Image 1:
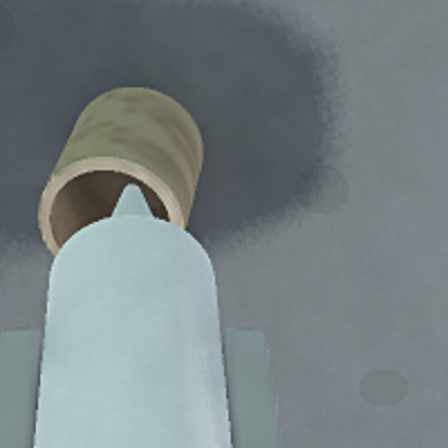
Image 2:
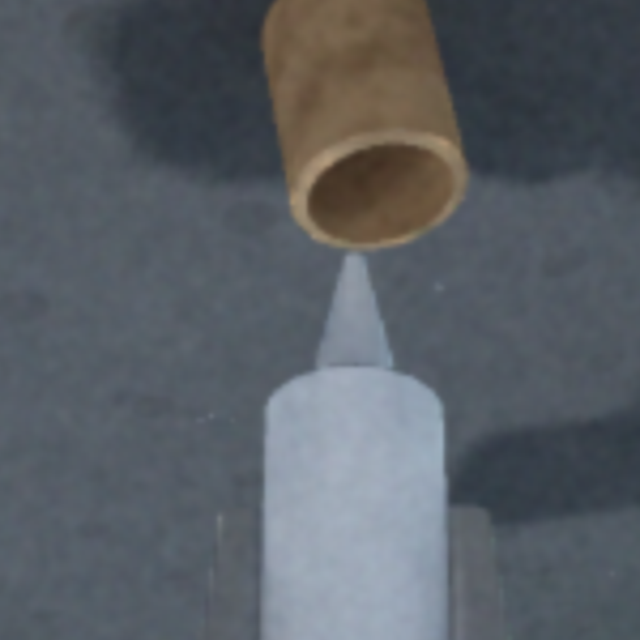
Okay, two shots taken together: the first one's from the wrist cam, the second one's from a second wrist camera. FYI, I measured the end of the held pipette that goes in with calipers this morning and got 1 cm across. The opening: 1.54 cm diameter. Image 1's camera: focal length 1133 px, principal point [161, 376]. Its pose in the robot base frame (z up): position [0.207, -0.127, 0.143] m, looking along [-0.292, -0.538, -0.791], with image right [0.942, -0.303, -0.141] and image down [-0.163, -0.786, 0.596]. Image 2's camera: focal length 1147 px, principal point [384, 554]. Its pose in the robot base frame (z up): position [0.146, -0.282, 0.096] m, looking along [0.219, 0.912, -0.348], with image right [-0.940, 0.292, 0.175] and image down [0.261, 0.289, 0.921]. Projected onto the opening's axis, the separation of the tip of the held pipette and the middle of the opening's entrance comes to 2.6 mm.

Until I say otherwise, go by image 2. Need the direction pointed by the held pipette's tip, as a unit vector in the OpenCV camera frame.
[-0.01, -0.92, 0.40]
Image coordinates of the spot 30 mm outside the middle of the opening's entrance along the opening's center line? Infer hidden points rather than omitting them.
[436, 458]
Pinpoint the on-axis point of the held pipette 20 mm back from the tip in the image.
[354, 422]
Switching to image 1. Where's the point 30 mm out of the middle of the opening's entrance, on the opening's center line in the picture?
[58, 368]
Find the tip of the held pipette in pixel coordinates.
[132, 191]
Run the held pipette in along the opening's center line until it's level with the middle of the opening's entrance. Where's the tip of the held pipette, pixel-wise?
[135, 181]
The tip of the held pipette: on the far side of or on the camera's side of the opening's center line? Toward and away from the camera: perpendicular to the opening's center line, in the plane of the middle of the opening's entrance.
camera's side
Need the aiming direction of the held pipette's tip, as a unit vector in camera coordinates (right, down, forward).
[-0.02, -0.64, 0.77]
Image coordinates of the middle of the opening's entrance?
[110, 226]
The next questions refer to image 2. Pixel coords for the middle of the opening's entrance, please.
[380, 196]
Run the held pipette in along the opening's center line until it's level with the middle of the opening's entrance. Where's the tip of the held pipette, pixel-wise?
[350, 238]
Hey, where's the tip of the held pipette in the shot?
[354, 258]
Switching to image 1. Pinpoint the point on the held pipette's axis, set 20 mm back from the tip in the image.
[132, 290]
